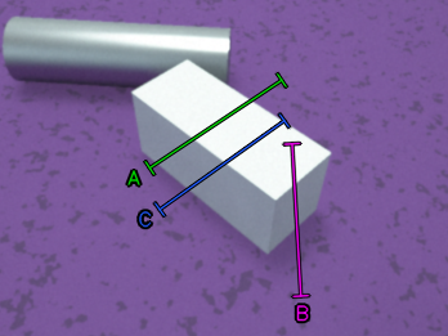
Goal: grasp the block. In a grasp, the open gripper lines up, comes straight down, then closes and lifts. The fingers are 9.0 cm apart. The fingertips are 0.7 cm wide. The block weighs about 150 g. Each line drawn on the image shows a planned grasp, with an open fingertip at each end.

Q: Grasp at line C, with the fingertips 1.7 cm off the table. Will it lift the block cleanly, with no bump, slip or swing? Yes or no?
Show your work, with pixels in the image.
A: Open fingertips: (159, 209) and (284, 120)
Way in: clear.
The fingers overlap it by 2.7 cm from their tips.
Width at the pads: 3.7 cm
Once gripped, the pads press on it head-on.
Weight: about 150 g
Center of mass: (225, 151), 0.3 cm horizontally from the middle of where it's gripped
The pads can hold that.
Answer: Yes
